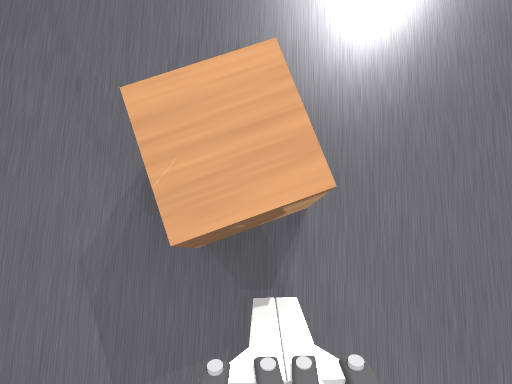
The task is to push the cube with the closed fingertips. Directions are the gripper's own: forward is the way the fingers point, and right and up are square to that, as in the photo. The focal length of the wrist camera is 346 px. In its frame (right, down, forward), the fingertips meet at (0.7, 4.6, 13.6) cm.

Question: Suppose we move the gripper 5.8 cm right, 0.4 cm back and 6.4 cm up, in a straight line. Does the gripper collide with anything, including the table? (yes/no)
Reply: no

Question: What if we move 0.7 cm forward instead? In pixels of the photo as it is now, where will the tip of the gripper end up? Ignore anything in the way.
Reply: (273, 299)
